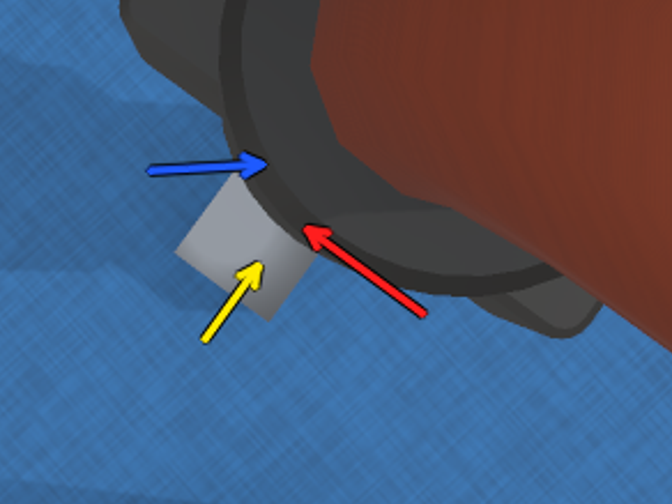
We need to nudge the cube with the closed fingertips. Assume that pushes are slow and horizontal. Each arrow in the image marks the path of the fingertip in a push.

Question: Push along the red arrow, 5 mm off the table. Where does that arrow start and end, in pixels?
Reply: From (422, 313) to (307, 229)

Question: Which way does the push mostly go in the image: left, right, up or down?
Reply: left

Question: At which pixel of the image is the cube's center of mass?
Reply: (254, 238)

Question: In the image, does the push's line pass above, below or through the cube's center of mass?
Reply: Above it

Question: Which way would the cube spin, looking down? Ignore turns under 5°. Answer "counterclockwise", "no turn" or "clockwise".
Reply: counterclockwise
